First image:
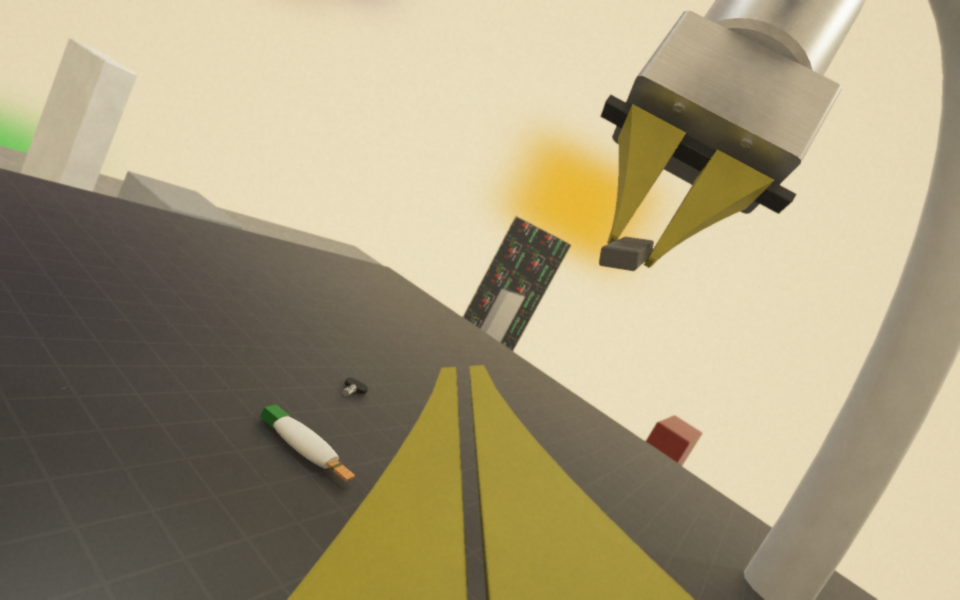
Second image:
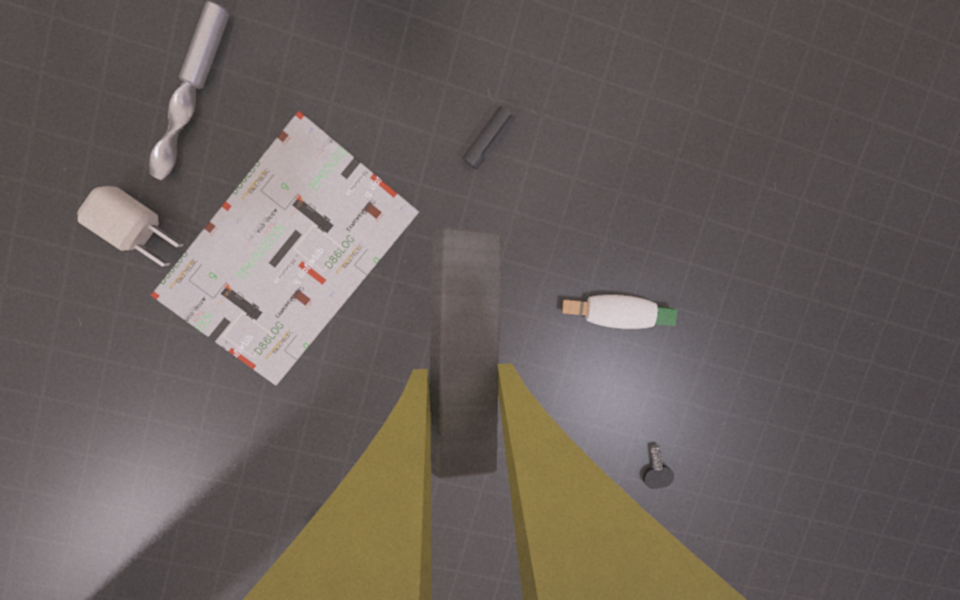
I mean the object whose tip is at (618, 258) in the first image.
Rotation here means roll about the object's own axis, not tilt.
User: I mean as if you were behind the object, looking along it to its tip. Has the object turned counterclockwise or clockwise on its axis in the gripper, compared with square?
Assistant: Clockwise
